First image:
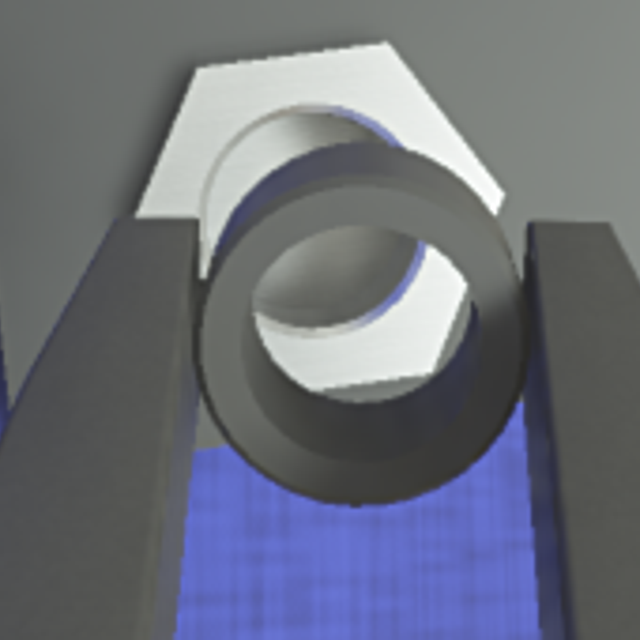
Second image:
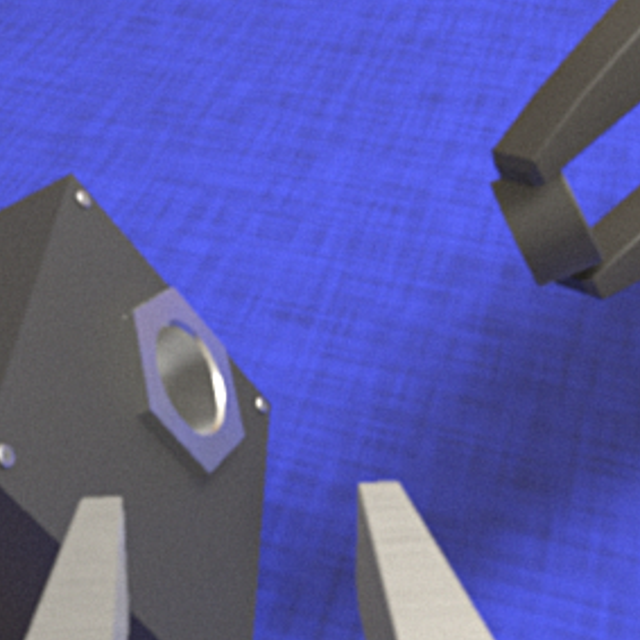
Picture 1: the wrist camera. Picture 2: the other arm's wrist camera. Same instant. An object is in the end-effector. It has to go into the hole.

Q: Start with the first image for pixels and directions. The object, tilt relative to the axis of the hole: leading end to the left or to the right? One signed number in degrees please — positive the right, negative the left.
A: +4
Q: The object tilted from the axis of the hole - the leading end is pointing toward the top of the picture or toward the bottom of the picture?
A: Up
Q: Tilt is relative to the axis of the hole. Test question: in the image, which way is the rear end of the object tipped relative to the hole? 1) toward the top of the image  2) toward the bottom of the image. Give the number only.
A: 2
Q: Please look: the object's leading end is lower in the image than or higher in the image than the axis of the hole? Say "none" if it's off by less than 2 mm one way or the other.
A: none
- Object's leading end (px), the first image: (362, 294)
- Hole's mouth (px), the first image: (314, 220)
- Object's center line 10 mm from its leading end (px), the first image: (361, 325)
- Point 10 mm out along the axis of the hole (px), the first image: (319, 225)
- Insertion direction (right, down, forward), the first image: [-0.09, 0.07, 0.99]
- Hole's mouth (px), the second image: (190, 376)
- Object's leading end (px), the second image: (514, 234)
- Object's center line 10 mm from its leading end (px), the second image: (555, 216)
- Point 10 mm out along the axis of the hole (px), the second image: (224, 361)
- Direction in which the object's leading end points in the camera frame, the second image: [-0.88, 0.43, 0.18]
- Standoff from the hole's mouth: 88.6 mm
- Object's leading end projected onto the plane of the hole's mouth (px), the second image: (193, 374)
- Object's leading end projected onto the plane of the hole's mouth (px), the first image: (310, 230)
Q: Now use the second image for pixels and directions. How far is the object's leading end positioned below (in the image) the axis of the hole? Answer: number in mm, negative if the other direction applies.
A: -0.1
